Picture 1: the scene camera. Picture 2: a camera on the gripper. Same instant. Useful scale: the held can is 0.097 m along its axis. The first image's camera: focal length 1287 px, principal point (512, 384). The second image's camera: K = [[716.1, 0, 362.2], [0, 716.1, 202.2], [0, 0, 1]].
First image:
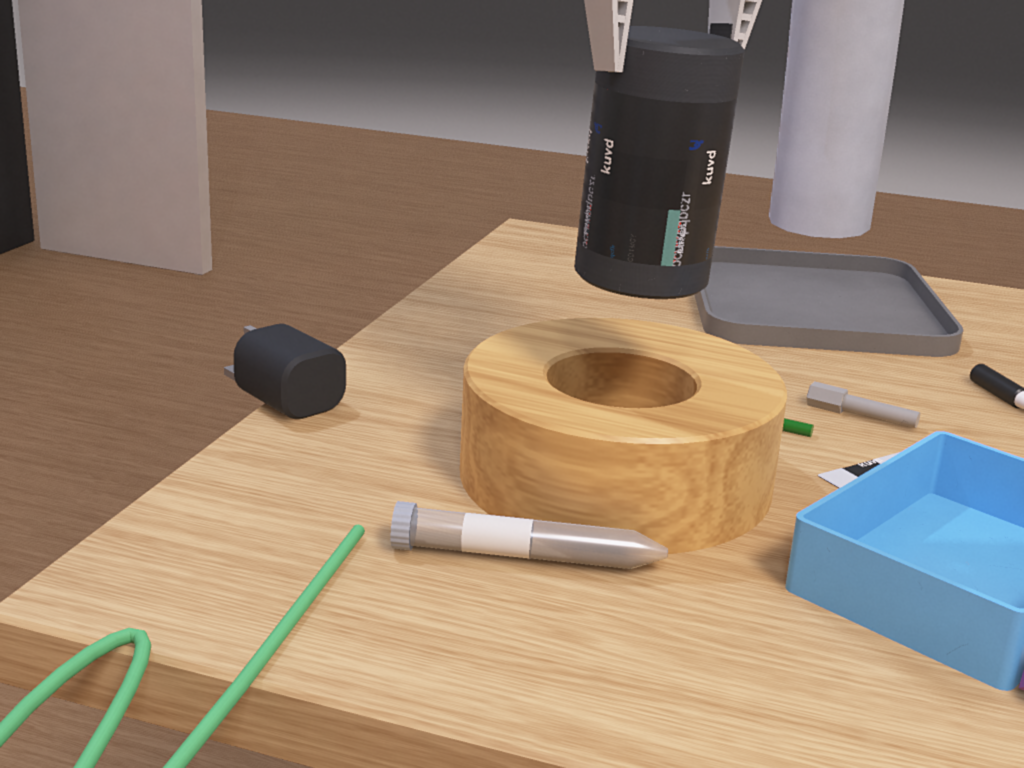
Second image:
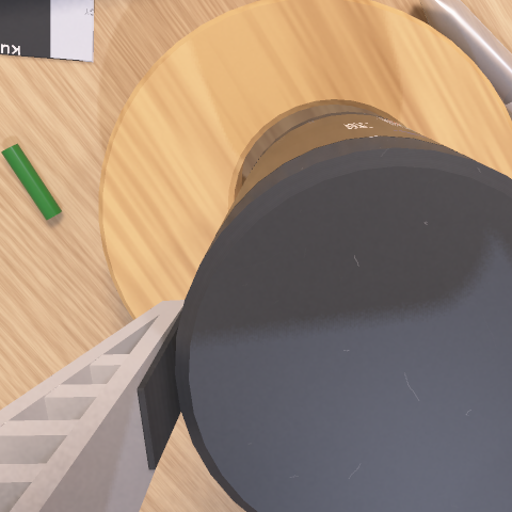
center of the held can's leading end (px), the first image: (640, 278)
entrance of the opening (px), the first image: (621, 376)
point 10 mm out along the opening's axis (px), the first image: (623, 354)
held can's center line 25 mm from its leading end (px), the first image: (648, 219)
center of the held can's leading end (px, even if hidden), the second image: (348, 219)
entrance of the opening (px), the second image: (335, 205)
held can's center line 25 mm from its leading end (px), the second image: (355, 241)
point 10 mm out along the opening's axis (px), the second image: (337, 212)
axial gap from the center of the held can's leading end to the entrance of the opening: 45.9 mm
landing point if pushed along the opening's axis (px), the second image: (335, 187)
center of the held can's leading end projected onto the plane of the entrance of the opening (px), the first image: (630, 380)
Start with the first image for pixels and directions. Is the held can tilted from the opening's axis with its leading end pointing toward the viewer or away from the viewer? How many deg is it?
0 degrees
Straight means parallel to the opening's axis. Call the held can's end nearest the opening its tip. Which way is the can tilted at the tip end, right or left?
Left
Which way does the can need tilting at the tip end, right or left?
Right
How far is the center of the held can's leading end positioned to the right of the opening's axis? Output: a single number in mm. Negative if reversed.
3.9
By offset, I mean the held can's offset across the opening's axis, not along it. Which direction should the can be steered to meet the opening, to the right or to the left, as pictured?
It should be steered to the left.
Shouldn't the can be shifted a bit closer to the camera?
No
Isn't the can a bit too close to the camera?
Yes
